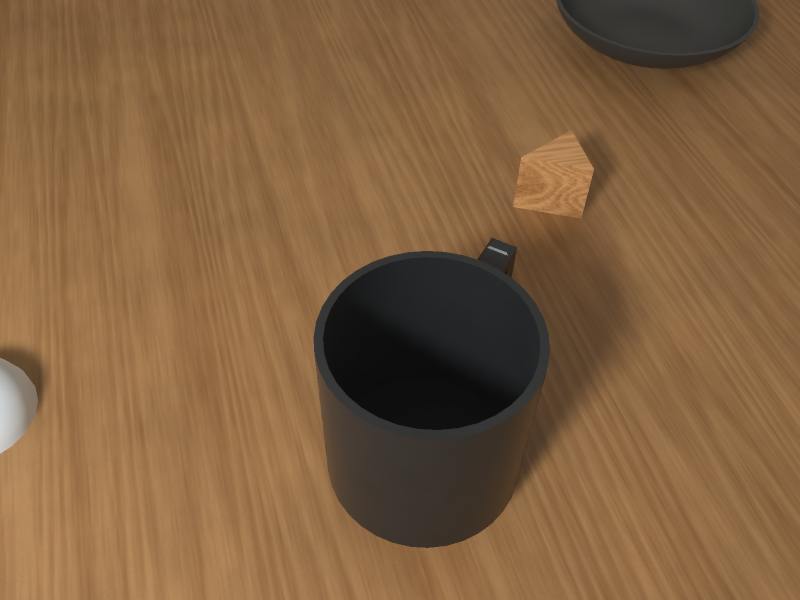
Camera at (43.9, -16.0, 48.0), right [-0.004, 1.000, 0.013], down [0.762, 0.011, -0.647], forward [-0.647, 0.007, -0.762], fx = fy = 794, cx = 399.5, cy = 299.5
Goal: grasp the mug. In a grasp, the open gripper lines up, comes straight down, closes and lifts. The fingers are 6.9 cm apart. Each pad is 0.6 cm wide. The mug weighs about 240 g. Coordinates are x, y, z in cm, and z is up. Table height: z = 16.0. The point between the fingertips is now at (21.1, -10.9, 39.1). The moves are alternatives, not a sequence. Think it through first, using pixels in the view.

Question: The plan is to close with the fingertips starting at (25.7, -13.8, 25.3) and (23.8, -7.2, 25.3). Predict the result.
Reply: Open fingertips: (455, 321) and (626, 284)
Their height above the table: 9.3 cm
Way in: clear.
Between the pads: nothing. They close 0.5 cm short of it.
Answer: The fingers miss it, and close on air.

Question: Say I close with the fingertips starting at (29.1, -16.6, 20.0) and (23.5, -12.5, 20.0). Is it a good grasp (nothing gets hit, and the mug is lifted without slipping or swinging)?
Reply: Open fingertips: (377, 474) and (474, 359)
Their height above the table: 4.0 cm
Way in: a finger hits the mug at (365, 409).
Answer: No.

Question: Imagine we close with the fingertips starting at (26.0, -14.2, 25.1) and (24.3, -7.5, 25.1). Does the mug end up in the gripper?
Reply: Open fingertips: (443, 330) and (618, 299)
Their height above the table: 9.1 cm
Way in: clear.
Between the pads: nothing. They close 0.2 cm short of it.
Answer: No.
